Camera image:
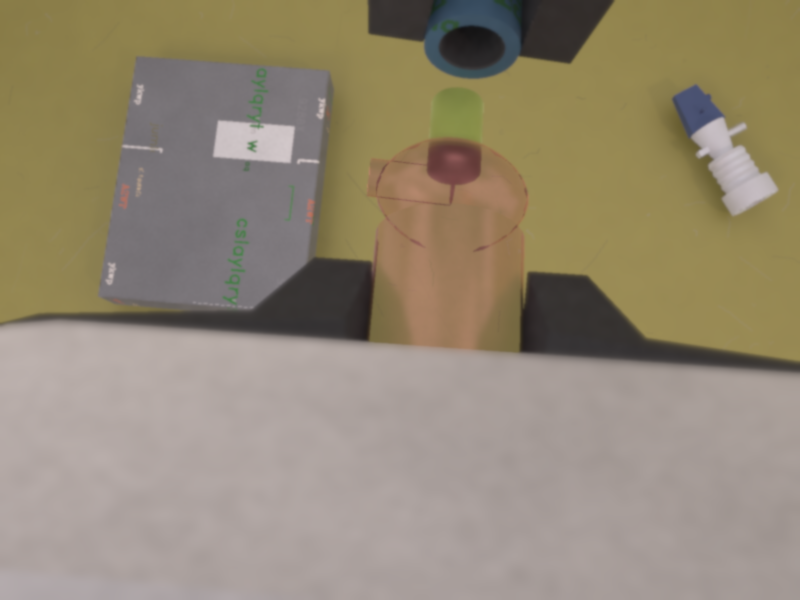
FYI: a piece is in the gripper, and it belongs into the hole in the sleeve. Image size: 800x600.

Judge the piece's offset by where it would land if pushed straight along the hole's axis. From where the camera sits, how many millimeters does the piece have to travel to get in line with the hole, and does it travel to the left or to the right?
1.5 mm, to the right
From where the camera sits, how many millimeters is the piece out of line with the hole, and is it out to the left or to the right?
1.5 mm, to the left
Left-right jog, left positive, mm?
-1.5 mm
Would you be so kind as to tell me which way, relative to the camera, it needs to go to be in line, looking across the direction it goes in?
Toward the camera
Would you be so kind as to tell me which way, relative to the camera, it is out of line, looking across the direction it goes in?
Away from the camera
